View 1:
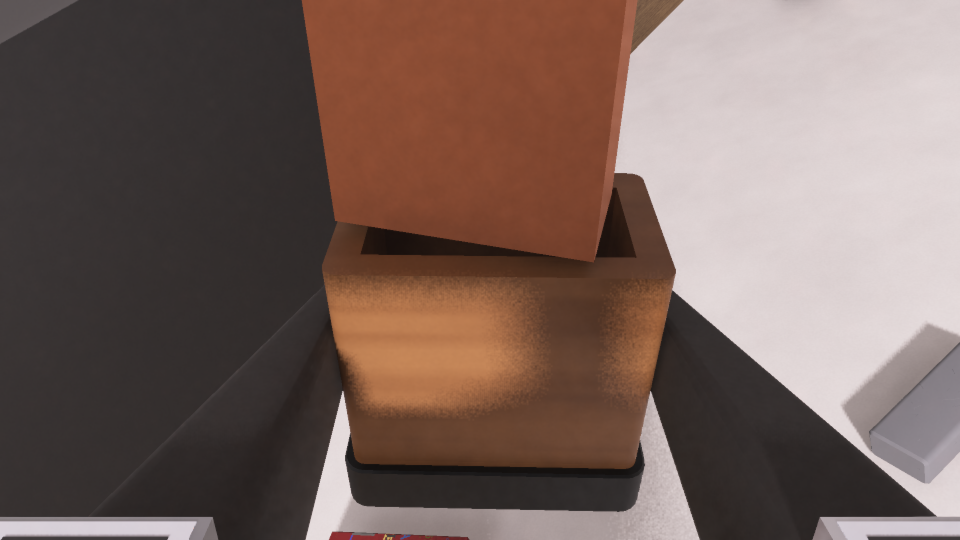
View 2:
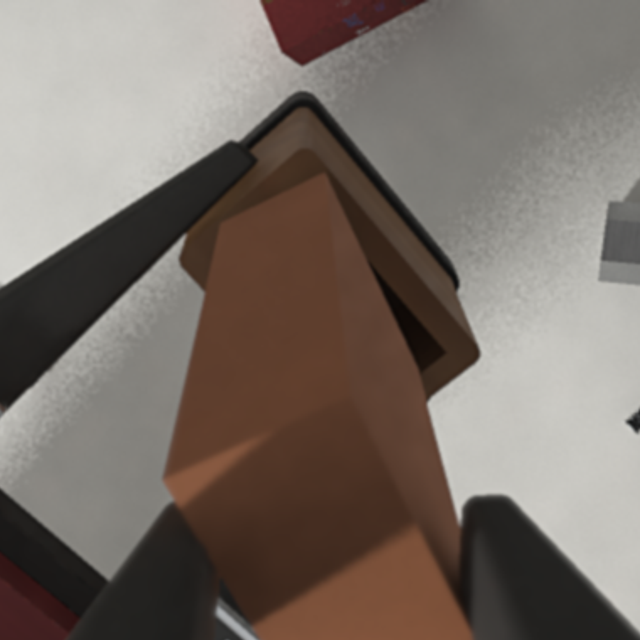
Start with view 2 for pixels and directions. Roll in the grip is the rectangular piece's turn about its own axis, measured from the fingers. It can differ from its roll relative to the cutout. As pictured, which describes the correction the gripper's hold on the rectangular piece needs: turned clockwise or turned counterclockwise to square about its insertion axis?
It needs to be turned clockwise.
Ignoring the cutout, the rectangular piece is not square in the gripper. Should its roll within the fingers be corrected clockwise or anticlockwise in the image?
Clockwise
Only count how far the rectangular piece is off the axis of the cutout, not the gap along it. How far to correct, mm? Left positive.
-1.5 mm
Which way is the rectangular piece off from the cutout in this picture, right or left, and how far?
Left, 1.5 mm
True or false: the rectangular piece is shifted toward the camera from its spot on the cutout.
True
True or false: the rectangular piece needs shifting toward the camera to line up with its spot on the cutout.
False
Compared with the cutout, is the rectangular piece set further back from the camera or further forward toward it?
Further forward
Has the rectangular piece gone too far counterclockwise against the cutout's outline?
No
